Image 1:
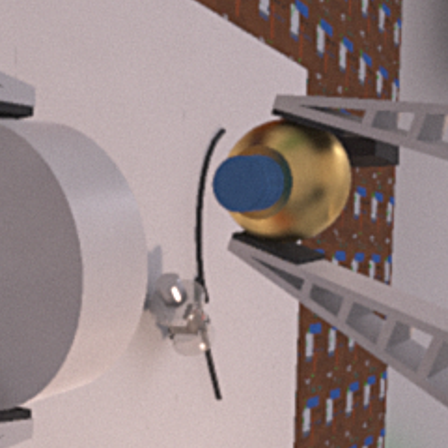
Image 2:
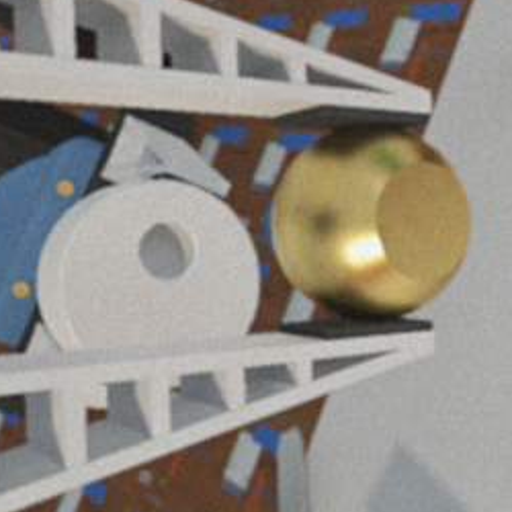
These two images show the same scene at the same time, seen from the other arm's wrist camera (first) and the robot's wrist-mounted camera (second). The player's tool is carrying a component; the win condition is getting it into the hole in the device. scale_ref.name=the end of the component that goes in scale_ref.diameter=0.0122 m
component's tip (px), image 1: (236, 184)
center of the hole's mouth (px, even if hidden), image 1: (46, 215)
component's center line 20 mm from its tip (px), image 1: (279, 181)
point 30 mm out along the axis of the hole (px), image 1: (150, 206)
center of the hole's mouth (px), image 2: (168, 250)
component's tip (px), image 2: (295, 226)
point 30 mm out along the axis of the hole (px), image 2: (229, 250)
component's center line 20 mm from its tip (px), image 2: (362, 224)
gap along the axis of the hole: 57.7 mm
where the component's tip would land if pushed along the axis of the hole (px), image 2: (162, 232)
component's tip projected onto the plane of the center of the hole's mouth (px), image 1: (58, 195)

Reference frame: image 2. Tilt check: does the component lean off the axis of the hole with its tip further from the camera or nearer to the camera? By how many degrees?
0 deg

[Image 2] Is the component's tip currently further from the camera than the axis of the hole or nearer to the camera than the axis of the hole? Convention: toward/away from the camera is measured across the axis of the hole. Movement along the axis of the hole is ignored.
nearer

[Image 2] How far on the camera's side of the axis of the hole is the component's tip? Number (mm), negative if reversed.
1.4
